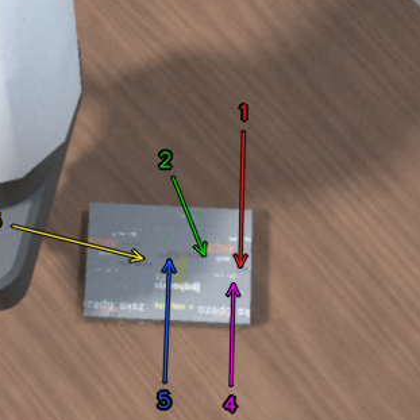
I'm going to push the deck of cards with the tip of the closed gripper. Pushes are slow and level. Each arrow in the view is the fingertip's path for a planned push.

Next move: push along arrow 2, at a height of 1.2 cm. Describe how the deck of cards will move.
It slides, and turns clockwise by about 30° (seen from above).
